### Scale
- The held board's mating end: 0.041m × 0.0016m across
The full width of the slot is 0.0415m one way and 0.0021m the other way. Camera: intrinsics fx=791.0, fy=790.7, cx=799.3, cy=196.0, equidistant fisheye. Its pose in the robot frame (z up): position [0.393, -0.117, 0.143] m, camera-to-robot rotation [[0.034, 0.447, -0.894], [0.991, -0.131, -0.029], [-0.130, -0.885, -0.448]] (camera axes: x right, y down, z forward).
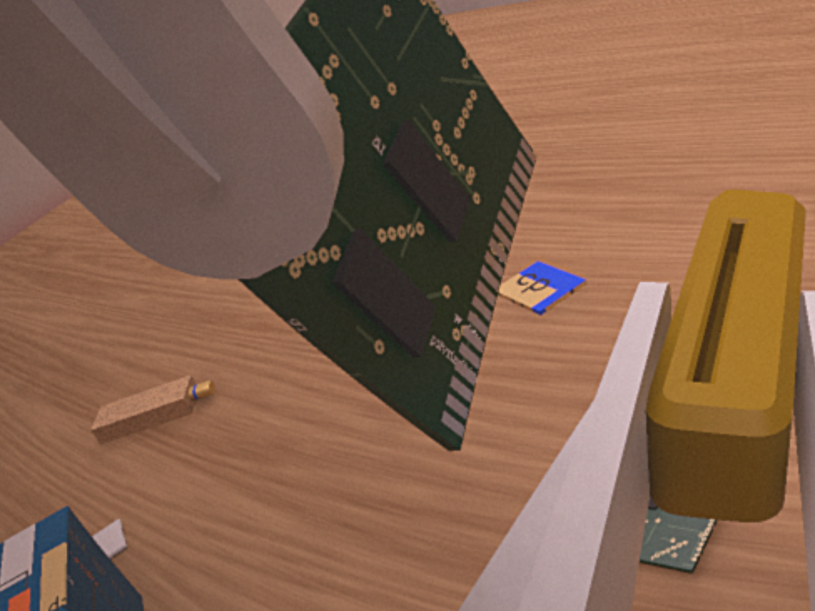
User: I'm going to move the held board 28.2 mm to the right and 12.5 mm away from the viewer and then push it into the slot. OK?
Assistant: No. Tilt the held board's tail end 24 degrees to the right and 20 degrees away from the viewer, pivoting on its leading end. Then make that move, and guide it straight in.
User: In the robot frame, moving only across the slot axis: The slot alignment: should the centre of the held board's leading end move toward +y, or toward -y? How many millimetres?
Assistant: +y, 24.7 mm
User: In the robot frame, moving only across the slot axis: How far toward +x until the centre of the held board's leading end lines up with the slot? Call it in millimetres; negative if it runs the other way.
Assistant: -17.5
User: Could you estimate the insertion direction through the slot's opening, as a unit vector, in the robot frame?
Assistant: [0.04, -0.20, -0.98]
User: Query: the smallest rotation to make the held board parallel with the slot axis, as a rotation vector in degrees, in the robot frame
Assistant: [-21, -22, 4]
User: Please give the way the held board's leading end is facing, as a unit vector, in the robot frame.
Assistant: [-0.34, 0.16, -0.93]
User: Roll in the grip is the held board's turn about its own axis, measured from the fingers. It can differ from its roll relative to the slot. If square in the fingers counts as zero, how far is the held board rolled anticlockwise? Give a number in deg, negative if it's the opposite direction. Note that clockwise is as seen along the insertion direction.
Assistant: -15
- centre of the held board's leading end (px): (495, 287)
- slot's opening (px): (722, 286)
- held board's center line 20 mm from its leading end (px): (393, 169)
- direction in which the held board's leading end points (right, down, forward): [0.27, 0.64, 0.72]
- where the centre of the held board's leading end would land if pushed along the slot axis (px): (504, 348)
